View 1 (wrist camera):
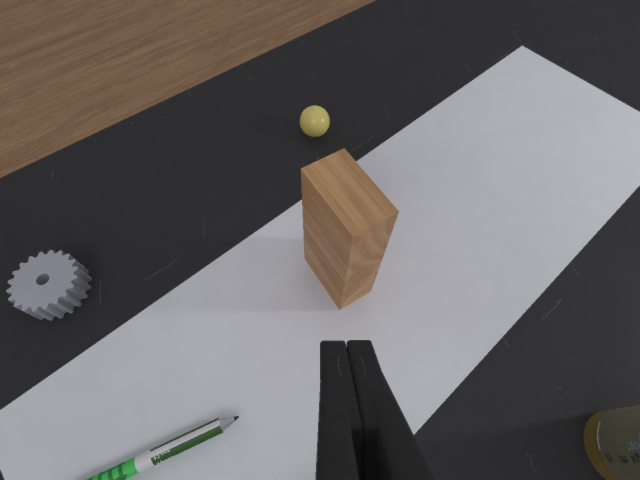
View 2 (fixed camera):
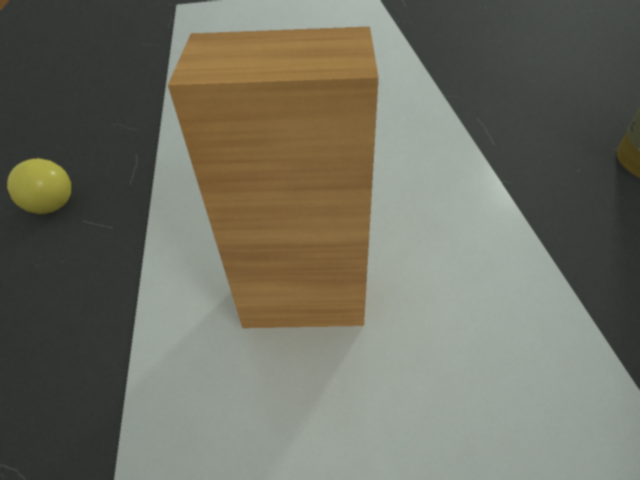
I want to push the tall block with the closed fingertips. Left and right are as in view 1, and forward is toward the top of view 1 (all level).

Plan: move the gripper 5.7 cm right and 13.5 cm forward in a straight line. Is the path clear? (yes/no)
yes
